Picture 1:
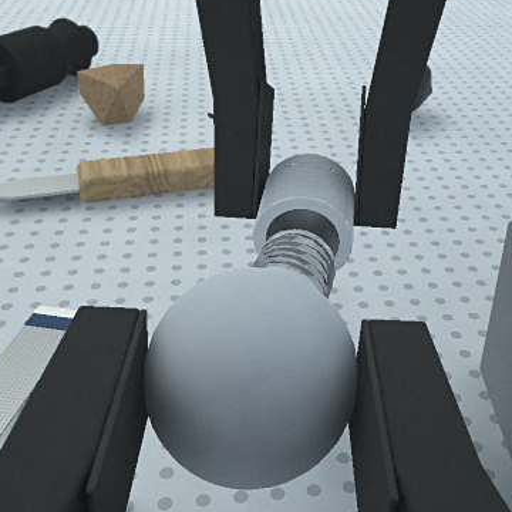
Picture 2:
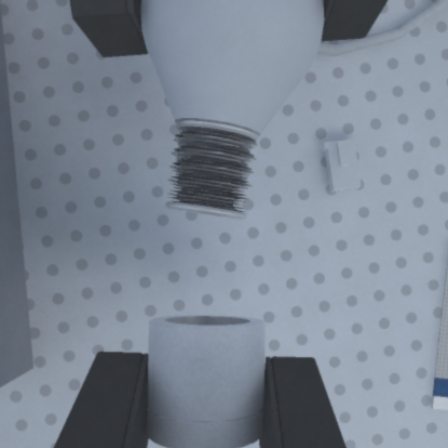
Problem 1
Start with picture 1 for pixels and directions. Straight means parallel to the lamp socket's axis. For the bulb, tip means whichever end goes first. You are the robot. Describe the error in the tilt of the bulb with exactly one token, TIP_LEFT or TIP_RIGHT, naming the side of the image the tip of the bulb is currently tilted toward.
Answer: TIP_RIGHT
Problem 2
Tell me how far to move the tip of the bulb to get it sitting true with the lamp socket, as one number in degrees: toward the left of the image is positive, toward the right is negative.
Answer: 7°
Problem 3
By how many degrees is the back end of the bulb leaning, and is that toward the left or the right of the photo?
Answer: 7°, toward the left.
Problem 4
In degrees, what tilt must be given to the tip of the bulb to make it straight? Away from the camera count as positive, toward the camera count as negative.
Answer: -4°
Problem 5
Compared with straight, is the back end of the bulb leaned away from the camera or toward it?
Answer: Toward the camera
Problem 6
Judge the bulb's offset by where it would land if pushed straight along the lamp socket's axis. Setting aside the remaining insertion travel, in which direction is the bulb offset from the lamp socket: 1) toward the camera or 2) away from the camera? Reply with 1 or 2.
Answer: 1
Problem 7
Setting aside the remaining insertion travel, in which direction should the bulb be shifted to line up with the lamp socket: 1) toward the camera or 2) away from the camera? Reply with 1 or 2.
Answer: 2
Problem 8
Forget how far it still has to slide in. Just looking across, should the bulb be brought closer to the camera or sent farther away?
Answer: farther away
